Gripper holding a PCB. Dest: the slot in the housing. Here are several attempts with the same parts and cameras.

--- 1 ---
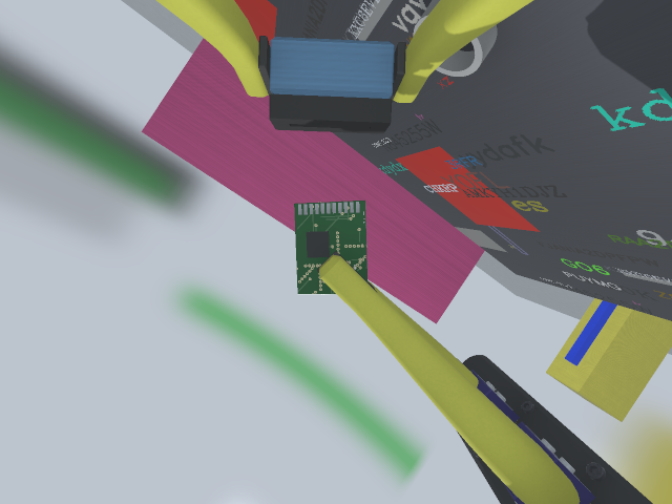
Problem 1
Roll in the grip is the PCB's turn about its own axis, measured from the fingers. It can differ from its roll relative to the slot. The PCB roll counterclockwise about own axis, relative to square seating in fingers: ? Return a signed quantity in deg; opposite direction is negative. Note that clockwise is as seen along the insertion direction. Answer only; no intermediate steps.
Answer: 9
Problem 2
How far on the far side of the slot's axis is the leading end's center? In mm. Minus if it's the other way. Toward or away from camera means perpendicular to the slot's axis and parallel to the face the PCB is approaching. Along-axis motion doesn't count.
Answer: 4
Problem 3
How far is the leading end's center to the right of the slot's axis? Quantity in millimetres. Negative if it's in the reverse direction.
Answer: 1
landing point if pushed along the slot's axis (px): (332, 130)
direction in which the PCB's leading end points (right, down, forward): [-0.03, -1.00, -0.05]

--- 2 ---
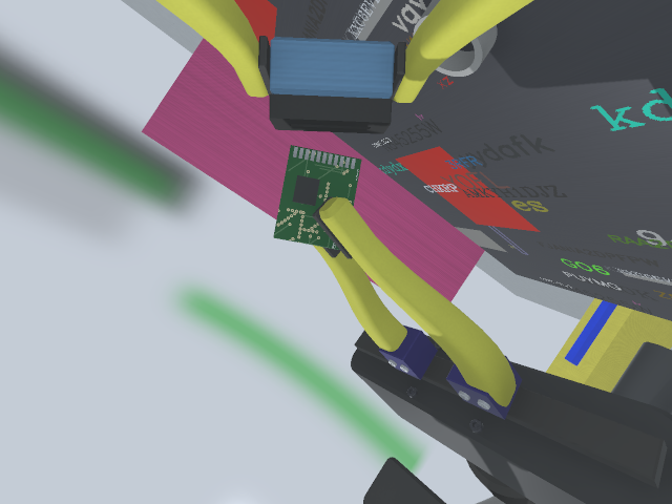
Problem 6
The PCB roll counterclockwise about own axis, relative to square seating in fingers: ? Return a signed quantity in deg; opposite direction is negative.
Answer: 28
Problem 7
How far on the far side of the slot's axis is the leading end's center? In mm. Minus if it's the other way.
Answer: 6
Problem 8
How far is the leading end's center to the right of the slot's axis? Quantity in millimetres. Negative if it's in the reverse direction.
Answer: -1
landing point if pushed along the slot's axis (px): (327, 131)
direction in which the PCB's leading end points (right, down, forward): [0.18, -0.98, 0.04]

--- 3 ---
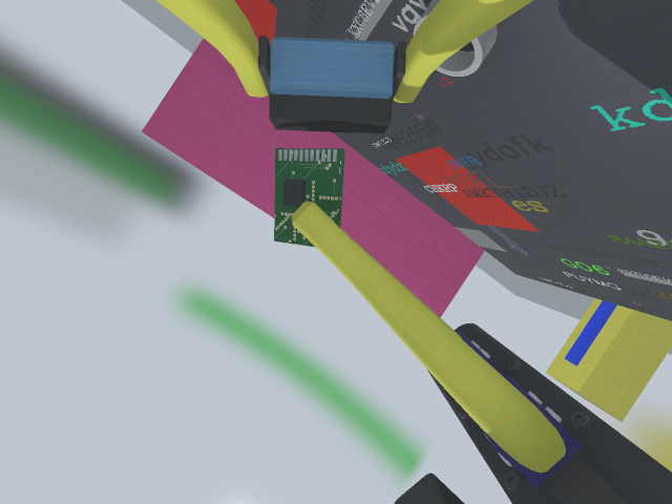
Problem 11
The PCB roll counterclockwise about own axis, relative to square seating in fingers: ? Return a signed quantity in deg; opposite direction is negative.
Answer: 25
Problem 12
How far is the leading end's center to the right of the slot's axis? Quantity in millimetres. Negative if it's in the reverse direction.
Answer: -7
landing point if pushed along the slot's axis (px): (309, 125)
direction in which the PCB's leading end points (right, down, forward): [0.05, -0.98, -0.19]

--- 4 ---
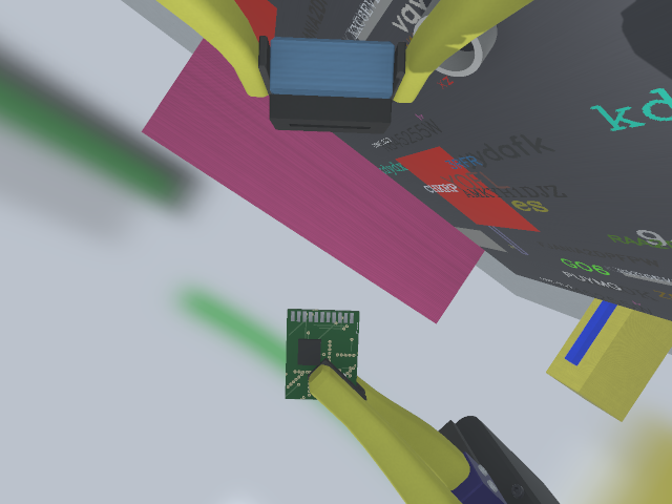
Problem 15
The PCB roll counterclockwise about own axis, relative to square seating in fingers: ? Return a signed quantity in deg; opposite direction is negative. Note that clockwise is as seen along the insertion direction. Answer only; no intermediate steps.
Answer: 0
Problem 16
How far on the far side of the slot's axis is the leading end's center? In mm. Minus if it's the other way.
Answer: 0
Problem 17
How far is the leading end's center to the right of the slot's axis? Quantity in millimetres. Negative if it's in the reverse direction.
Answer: 0
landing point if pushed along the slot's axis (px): (329, 126)
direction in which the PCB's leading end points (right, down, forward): [0.04, -0.99, -0.10]

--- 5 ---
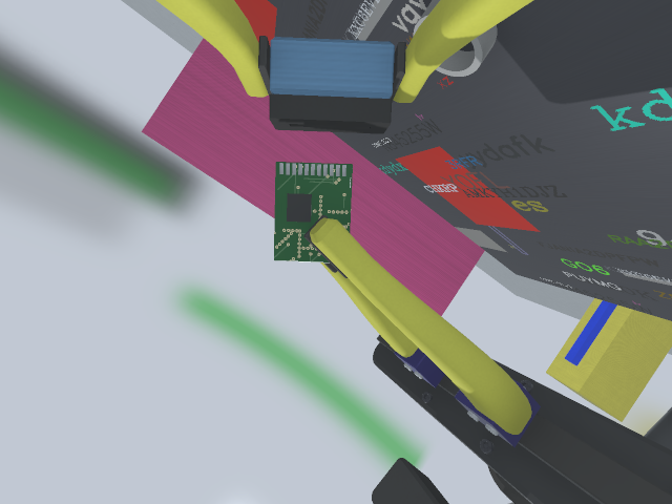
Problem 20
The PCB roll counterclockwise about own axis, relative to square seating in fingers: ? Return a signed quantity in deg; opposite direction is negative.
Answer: 25
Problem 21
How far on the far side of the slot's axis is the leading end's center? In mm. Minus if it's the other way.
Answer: -2
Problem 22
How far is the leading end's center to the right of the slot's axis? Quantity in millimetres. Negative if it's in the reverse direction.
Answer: -5
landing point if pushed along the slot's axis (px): (315, 124)
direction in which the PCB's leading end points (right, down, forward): [0.04, -0.99, -0.10]

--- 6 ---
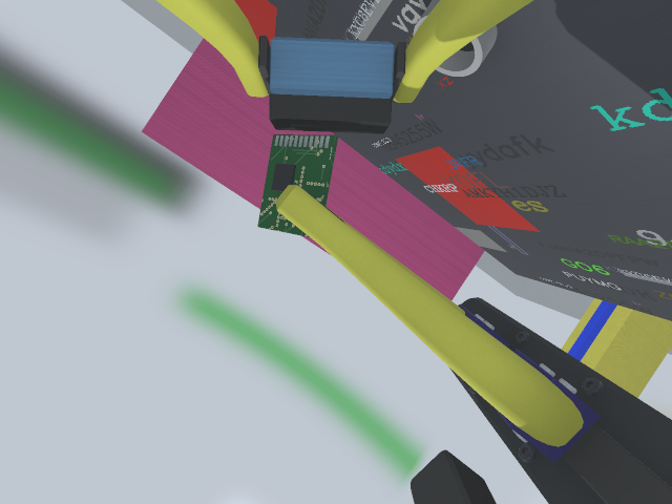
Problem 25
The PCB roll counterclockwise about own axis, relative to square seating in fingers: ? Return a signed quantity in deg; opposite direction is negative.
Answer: 31
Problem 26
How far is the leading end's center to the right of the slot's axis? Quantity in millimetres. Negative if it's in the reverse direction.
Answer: -8
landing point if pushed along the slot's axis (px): (304, 125)
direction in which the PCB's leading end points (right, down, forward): [0.18, -0.98, -0.04]

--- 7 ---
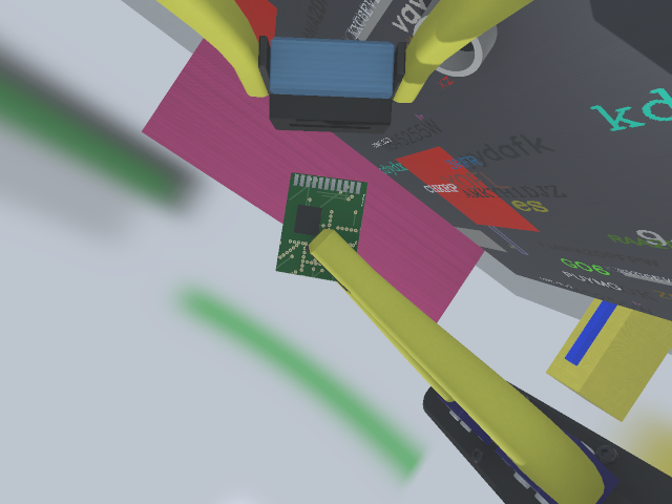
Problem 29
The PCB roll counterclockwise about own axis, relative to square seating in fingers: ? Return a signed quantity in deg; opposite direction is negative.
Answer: 15
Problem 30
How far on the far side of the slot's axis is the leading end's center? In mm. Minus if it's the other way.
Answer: -4
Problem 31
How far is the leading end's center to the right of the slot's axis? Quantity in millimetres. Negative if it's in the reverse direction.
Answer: 0
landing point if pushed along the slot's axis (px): (331, 123)
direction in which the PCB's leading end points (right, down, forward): [0.16, -0.99, 0.00]
